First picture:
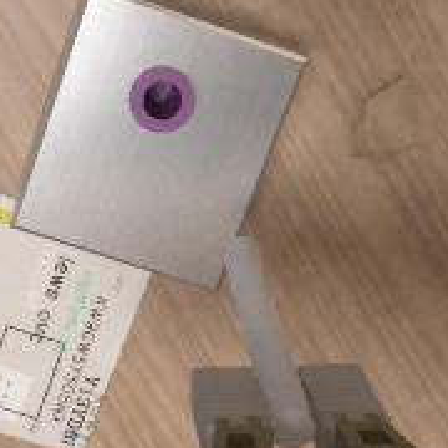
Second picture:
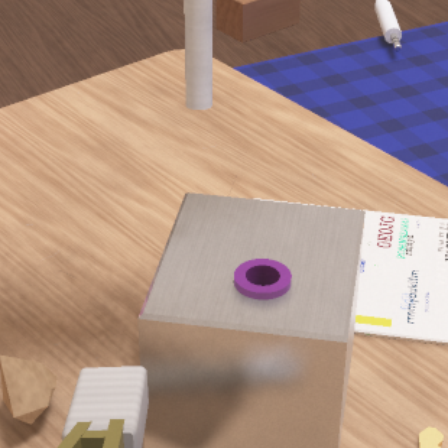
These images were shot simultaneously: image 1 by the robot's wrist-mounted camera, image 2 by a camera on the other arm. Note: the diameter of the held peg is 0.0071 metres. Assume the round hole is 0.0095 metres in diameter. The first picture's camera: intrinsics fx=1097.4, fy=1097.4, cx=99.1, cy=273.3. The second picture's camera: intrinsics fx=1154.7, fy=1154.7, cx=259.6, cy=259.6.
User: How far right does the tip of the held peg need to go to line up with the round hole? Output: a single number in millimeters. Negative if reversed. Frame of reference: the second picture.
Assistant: 18
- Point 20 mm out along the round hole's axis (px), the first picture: [169, 114]
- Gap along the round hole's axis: 40 mm
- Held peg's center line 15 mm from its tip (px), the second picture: [198, 51]
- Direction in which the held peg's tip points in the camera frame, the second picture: [-0.02, 0.88, 0.47]
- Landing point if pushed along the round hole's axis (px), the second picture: [199, 226]
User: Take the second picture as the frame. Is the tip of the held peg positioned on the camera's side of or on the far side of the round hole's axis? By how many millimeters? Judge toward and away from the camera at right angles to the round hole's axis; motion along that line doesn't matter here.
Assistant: 23 mm to the far side
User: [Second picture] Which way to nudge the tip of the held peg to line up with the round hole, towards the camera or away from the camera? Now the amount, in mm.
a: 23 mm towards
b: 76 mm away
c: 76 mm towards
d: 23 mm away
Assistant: a
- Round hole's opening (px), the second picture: [262, 275]
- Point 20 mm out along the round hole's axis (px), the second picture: [264, 214]
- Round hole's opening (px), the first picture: [162, 100]
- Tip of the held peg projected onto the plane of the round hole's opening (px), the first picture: [216, 206]
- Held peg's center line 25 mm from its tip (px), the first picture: [255, 303]
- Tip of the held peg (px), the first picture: [239, 251]
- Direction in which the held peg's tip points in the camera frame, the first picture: [0.00, -0.42, 0.91]
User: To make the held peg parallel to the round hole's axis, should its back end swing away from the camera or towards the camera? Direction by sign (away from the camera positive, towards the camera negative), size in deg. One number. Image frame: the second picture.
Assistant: -8
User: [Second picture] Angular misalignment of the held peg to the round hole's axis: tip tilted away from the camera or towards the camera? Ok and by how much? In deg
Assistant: 8° towards
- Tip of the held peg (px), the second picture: [198, 105]
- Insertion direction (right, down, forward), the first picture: [-0.02, -0.30, 0.95]
